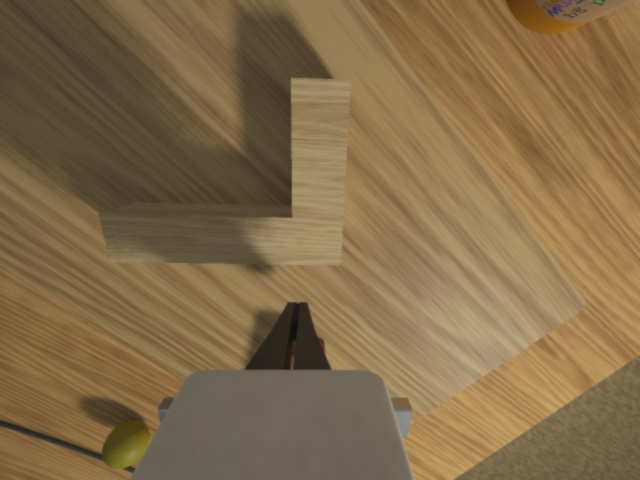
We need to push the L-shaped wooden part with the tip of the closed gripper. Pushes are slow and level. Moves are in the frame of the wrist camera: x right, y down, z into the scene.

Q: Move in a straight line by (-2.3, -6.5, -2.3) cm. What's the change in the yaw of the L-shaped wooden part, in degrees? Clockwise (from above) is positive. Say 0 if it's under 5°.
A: 0
